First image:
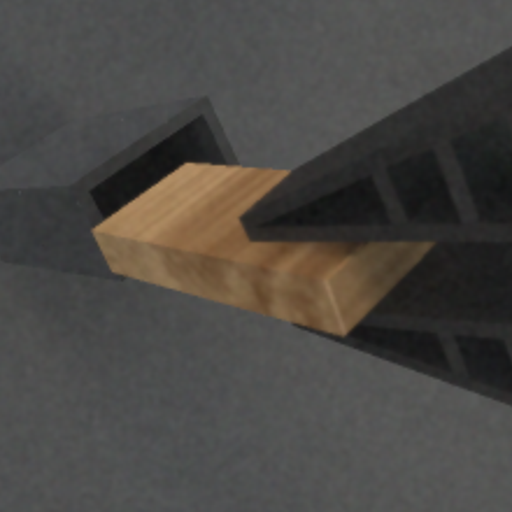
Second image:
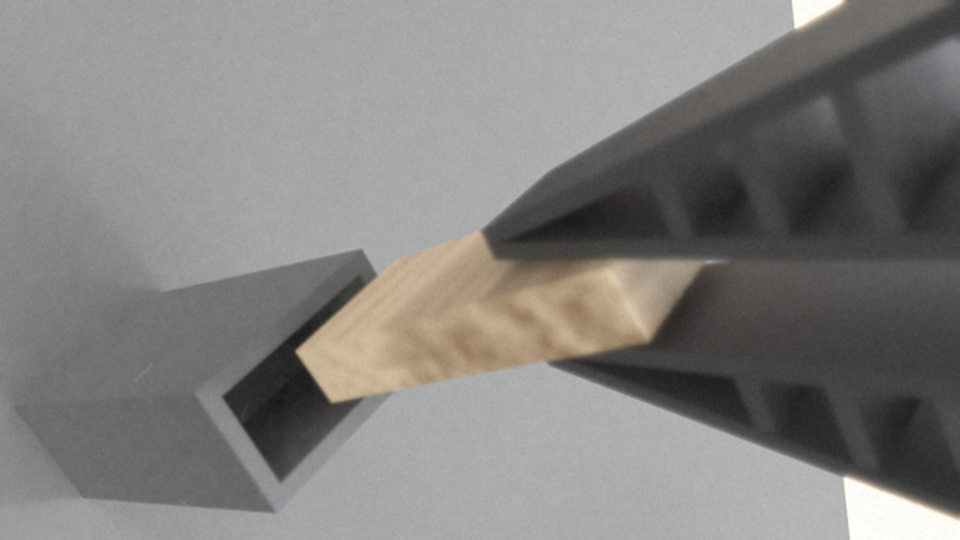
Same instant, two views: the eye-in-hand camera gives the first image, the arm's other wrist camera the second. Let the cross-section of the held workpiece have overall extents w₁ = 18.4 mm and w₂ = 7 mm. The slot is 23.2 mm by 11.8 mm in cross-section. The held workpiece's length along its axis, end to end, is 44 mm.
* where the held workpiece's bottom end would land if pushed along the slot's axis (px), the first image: x=139, y=215
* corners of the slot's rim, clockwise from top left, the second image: x=221, y=396, x=359, y=273, x=407, y=354, x=280, y=484
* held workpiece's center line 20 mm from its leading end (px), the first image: x=239, y=231
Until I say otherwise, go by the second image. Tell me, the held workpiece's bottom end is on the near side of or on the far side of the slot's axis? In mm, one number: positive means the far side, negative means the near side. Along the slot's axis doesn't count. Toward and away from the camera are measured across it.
4.6
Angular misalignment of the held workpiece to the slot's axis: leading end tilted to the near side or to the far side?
far side
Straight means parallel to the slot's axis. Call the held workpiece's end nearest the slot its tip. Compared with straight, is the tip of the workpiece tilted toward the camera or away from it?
The tip is tilted 2° away from the camera.
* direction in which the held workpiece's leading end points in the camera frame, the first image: [-0.65, -0.13, 0.75]
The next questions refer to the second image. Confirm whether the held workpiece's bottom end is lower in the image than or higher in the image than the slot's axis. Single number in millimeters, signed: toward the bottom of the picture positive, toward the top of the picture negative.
-4.6
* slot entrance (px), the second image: x=322, y=373
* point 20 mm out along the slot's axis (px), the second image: x=444, y=363
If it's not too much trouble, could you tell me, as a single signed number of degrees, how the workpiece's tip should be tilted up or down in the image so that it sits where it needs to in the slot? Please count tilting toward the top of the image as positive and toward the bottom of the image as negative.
+5°
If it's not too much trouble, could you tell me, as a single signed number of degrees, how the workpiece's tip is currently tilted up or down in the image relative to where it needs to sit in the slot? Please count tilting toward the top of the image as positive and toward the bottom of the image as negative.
-5°
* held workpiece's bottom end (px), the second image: x=364, y=328
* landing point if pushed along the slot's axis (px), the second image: x=350, y=329
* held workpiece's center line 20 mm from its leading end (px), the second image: x=482, y=295
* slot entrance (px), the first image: x=165, y=184
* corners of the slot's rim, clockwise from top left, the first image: x=88, y=190, x=203, y=113, x=234, y=179, x=126, y=260
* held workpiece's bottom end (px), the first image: x=149, y=215
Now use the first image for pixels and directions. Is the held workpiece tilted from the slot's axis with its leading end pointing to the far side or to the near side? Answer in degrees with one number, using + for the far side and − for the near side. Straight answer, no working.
-2
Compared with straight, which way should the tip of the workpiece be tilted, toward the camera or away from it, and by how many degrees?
Away from the camera, 2°
